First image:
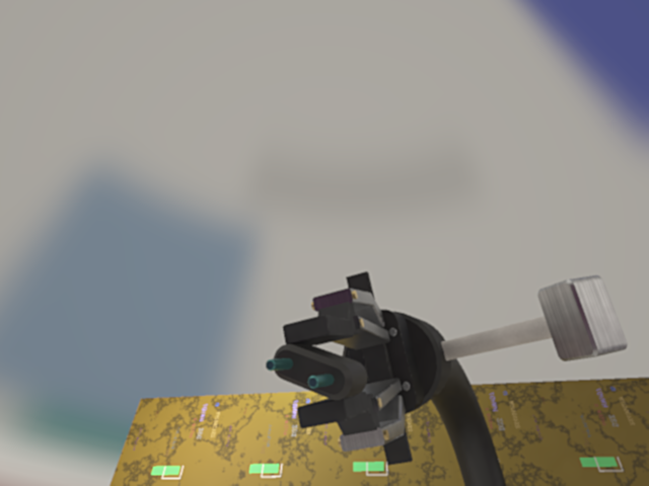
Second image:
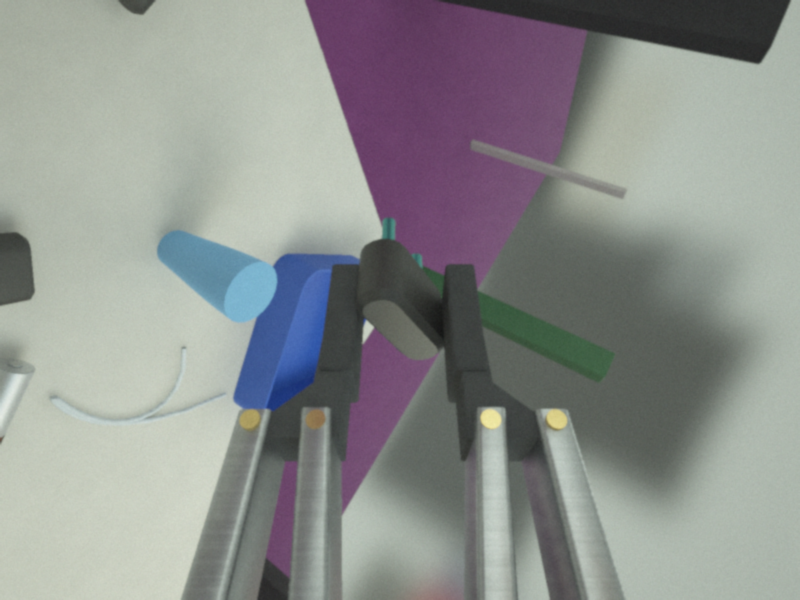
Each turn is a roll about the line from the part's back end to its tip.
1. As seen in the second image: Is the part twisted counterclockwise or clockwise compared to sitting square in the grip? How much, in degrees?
30° counterclockwise
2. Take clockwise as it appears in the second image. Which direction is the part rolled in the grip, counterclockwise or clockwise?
Counterclockwise
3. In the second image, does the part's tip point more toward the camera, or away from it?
Away
